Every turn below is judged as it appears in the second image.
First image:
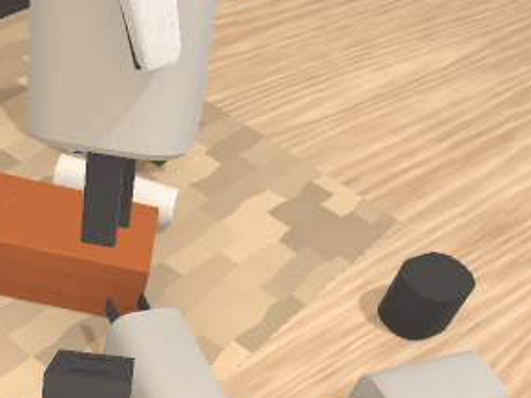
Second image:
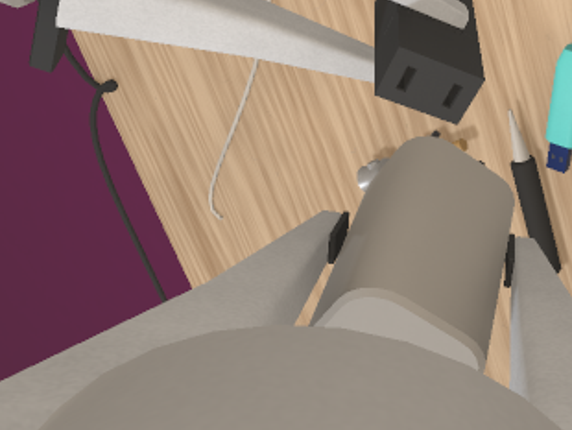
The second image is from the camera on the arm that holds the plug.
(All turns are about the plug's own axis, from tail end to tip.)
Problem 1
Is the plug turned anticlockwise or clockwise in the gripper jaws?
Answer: clockwise
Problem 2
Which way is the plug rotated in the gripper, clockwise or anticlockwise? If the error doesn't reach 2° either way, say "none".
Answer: clockwise
